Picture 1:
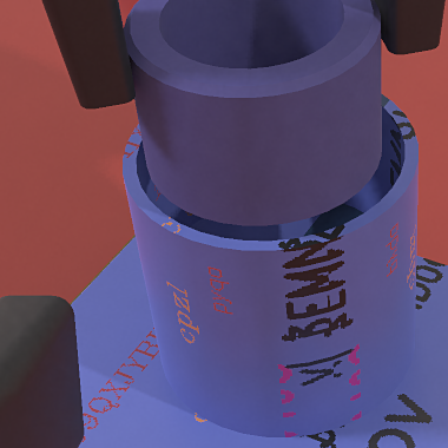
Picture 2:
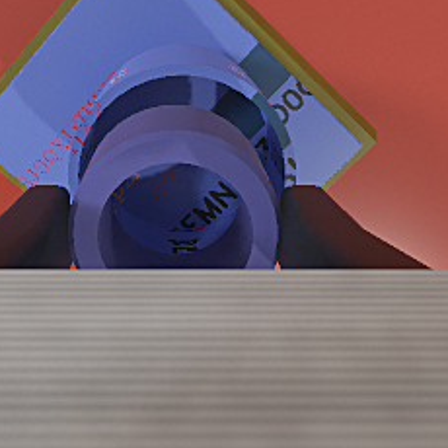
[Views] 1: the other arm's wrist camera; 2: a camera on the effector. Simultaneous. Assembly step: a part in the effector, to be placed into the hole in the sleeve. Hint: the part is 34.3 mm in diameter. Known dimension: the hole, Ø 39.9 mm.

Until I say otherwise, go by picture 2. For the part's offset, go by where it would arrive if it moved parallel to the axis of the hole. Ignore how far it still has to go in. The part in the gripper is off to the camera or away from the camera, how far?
Away from the camera, 2.1 mm.

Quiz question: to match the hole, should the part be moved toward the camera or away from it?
Toward it

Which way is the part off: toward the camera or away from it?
Away from the camera, 2.1 mm.

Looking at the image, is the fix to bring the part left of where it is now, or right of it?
The fix is to bring it right.

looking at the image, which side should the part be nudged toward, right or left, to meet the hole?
right

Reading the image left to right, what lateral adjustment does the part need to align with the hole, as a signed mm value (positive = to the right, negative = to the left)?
+1.3 mm
